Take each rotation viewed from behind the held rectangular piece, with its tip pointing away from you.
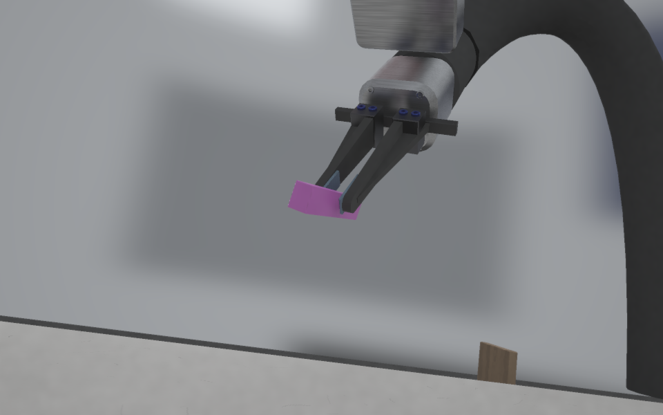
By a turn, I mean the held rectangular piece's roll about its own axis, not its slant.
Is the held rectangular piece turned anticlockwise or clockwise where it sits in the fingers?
Anticlockwise
